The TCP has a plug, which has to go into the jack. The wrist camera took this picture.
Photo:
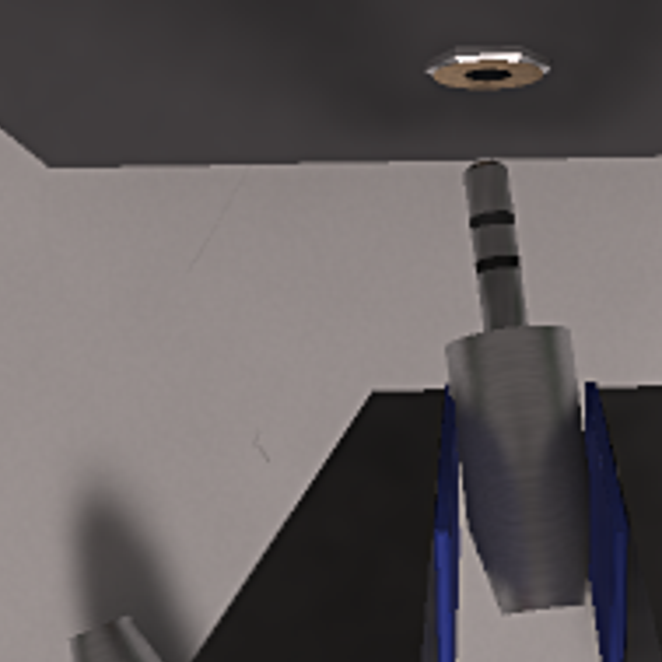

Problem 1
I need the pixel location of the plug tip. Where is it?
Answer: [484, 165]
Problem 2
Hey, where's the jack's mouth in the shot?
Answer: [488, 74]
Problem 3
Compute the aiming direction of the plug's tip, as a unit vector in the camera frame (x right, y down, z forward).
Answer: [-0.13, -0.99, 0.08]
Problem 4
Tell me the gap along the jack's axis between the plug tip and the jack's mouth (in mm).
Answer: 7 mm
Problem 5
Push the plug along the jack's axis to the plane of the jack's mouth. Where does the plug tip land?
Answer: [483, 76]
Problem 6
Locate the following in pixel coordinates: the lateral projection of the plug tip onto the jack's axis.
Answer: [489, 163]
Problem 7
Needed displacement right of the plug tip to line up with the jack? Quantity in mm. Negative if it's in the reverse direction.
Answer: 0
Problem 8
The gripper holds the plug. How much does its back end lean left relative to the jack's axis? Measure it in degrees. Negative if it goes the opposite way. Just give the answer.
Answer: -7
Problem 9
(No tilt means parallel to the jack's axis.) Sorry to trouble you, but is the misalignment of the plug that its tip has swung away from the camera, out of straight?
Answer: Yes
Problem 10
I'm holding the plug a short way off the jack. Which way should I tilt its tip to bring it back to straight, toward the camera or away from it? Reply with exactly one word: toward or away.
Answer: toward
